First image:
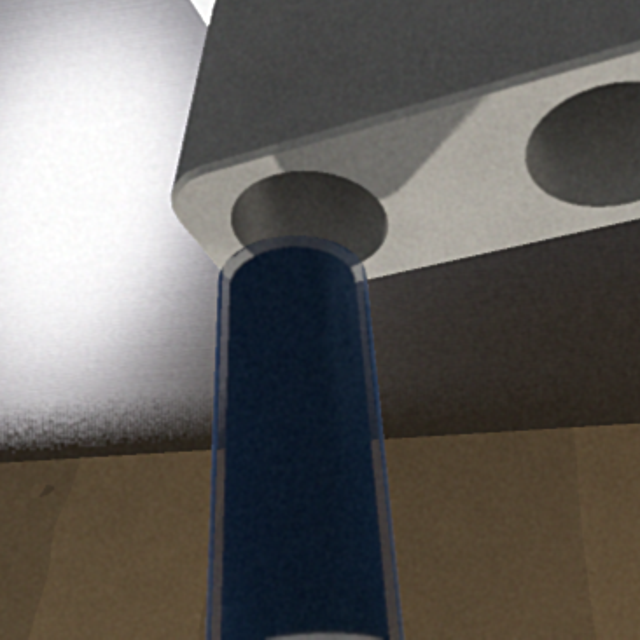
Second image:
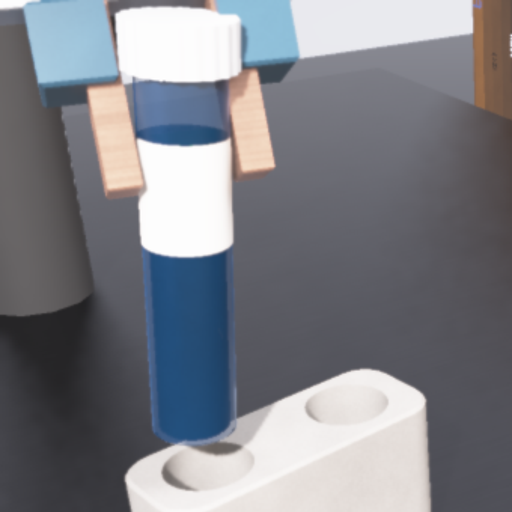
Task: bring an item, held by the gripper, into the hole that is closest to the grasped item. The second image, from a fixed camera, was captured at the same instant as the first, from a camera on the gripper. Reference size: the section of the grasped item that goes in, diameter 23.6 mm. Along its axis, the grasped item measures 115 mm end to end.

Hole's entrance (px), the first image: (309, 225)
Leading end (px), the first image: (292, 278)
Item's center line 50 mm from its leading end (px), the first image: (304, 602)
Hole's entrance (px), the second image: (208, 465)
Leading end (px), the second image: (195, 428)
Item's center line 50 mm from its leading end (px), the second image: (188, 265)
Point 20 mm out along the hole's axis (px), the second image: (199, 406)
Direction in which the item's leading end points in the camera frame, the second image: [-0.07, 0.90, 0.42]
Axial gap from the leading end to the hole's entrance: 12.4 mm
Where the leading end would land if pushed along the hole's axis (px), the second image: (200, 464)
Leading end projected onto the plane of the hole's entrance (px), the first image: (298, 219)
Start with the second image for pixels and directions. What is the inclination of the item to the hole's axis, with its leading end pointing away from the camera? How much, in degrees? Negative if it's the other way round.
-1
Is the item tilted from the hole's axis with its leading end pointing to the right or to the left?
Left
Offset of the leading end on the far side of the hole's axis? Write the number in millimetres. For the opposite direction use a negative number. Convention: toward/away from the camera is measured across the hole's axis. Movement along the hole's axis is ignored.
1.3
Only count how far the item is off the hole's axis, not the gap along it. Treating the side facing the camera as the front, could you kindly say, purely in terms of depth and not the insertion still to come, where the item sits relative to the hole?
Behind it
